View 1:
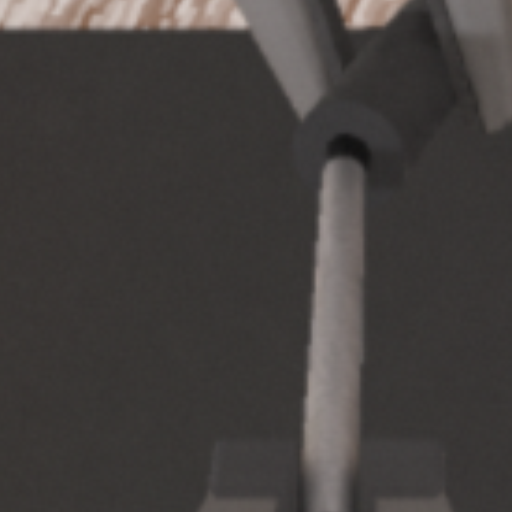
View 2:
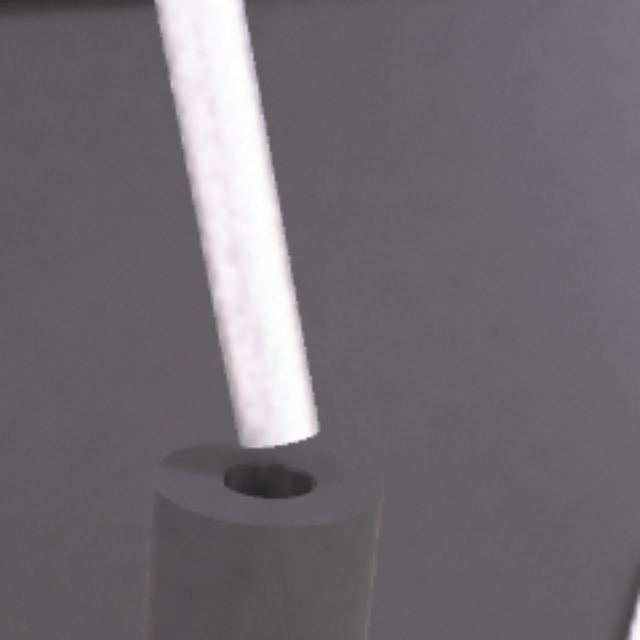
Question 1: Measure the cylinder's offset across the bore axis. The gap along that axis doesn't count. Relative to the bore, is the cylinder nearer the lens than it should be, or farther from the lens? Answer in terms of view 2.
Farther
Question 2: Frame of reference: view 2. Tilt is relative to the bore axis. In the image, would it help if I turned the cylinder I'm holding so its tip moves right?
No
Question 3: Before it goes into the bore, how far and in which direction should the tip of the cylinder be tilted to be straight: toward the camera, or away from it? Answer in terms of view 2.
7.3° away from the camera
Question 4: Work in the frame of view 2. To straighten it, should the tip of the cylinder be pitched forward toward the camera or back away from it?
The tip should be pitched back away from the camera.
